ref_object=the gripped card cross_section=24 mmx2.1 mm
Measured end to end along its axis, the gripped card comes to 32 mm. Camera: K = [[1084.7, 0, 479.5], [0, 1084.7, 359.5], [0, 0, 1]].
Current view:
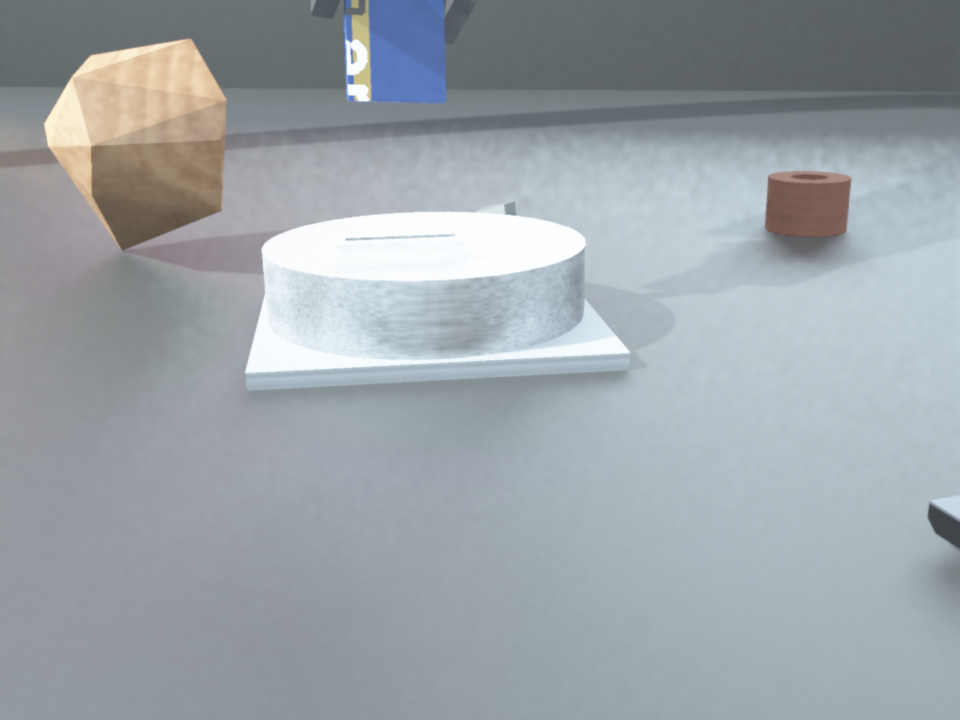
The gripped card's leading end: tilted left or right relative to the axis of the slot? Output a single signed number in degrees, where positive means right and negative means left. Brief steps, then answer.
Leading end at (397, 102)
20 mm back along its center line: (394, 17)
If it were straight, that would be at (393, 15)
The difference has a component of 0.8 px right
At about 4.22 px/mm, that's 0.8 / 4.22 = 0.2 mm
Its tail end leans asin(0.2 / 20) = 1° that way, so its leading end points left
So: -1

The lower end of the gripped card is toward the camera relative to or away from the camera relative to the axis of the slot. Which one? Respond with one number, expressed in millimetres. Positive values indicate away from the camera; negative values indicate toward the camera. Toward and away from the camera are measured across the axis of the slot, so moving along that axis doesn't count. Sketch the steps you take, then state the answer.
Leading end at (397, 102), slot at (400, 237)
Gap along the axis ≈ 28.8 mm
Pushed straight in, it lands at (401, 220)
Its miss has a component of 16.8 px away from the camera
Scale that way ≈ 0.82 px/mm
Offset = 16.8 / 0.82 = 20.5 mm
So: 20.5

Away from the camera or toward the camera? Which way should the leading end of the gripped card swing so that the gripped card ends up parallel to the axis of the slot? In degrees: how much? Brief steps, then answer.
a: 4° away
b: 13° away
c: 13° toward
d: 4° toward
If it were straight, the gripped card would be seen about 85° from end-on
It's seen about 98° from end-on
Its tail end leans 98 - 85 = 13° away from the camera, so its leading end points toward the camera
So: b

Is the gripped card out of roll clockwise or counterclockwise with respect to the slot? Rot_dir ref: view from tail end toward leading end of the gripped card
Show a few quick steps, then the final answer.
Across its leading end, its midline runs from (347, 101) to (444, 103)
Matched to the slot, that would run from (346, 102) to (446, 101)
So it's rolled about 10° counterclockwise
So: counterclockwise

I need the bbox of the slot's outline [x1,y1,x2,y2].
[344, 233, 456, 241]

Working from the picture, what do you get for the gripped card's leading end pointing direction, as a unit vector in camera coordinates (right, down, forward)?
[0.02, 1.00, 0.09]

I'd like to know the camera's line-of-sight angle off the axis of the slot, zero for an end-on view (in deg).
78°

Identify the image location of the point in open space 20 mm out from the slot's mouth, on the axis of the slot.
(397, 150)
